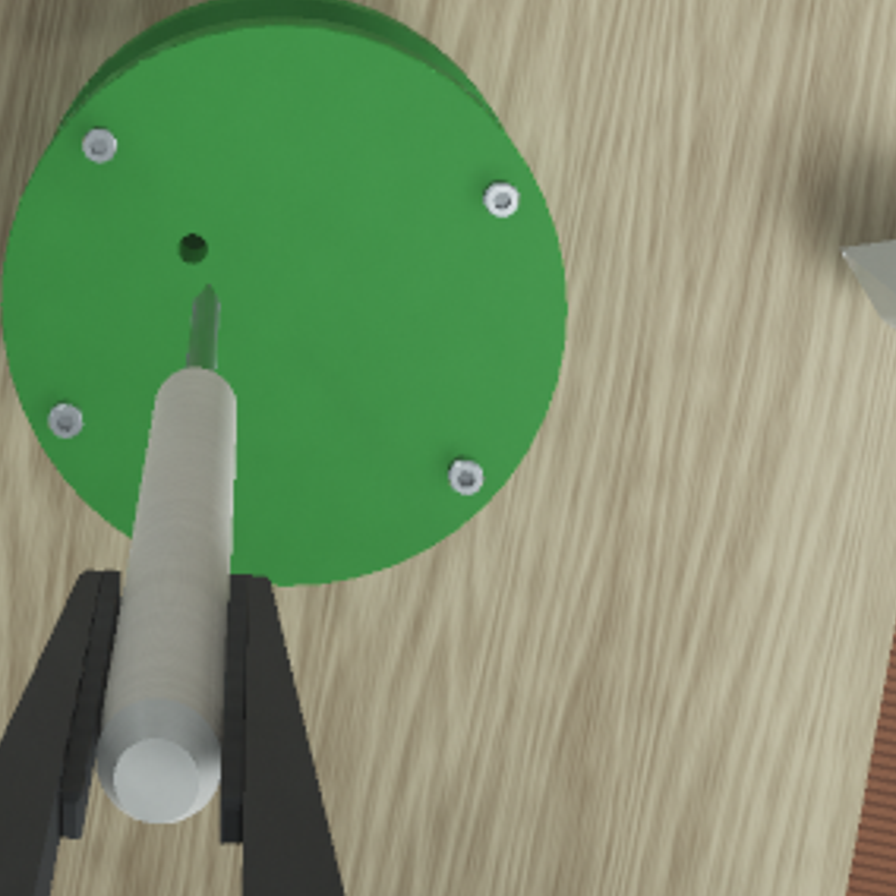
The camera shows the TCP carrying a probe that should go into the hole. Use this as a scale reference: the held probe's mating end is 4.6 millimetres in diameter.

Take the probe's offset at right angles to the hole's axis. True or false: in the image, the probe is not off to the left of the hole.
True
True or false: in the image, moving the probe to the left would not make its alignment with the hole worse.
True
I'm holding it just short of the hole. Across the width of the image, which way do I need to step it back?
To the left.
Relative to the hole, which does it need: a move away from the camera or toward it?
away
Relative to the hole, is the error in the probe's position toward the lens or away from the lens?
Toward the lens
